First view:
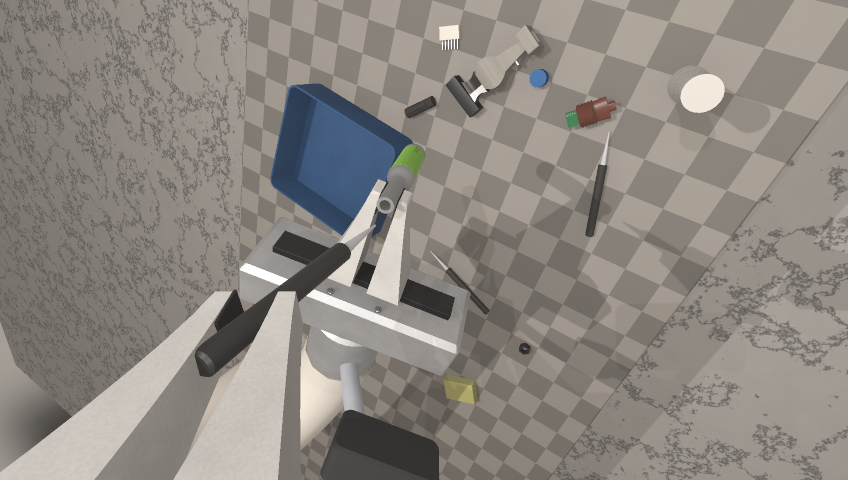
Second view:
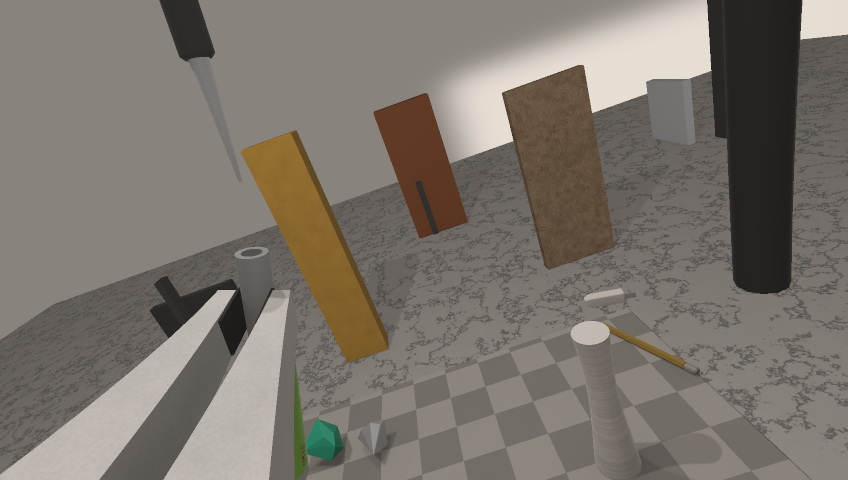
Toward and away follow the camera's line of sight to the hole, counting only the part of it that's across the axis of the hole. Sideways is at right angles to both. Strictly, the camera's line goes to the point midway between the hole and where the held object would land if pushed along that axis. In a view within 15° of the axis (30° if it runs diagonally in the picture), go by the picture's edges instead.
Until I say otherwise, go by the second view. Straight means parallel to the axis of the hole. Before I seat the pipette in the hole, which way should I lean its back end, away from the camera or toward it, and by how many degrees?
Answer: Toward the camera, by 7 degrees.
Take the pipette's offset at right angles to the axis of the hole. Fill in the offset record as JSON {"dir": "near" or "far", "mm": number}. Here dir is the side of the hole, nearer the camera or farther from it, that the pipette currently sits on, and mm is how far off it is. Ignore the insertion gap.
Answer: {"dir": "near", "mm": 1.2}
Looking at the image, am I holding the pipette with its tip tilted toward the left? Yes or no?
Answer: No
